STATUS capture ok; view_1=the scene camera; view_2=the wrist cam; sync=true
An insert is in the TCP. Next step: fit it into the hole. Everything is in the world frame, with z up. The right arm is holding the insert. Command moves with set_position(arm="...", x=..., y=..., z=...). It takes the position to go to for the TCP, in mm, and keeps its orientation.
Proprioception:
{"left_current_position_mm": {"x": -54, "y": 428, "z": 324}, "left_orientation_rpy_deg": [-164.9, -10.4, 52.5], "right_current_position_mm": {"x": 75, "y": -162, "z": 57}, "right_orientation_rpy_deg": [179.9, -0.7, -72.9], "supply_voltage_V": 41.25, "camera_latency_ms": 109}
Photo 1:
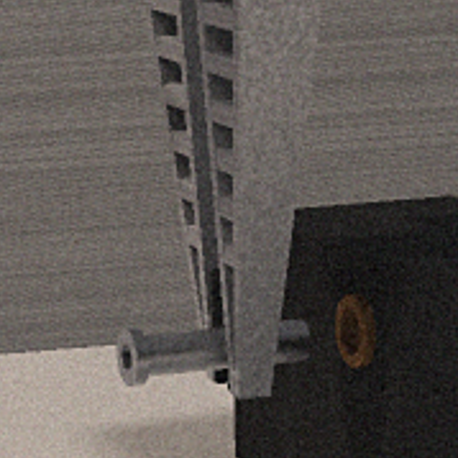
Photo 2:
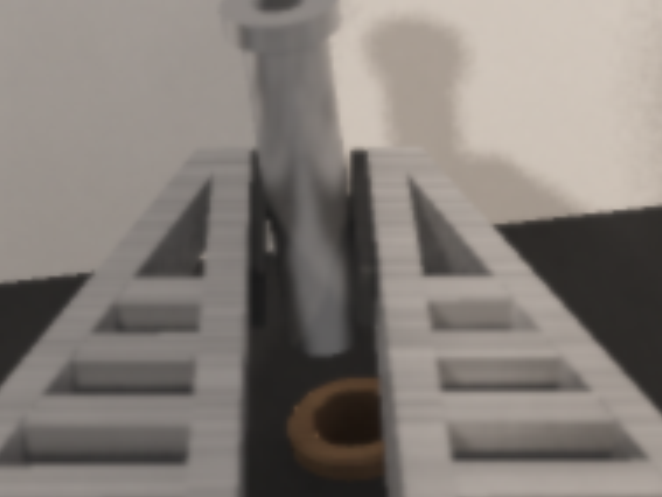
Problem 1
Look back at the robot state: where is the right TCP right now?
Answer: {"x": 75, "y": -162, "z": 57}
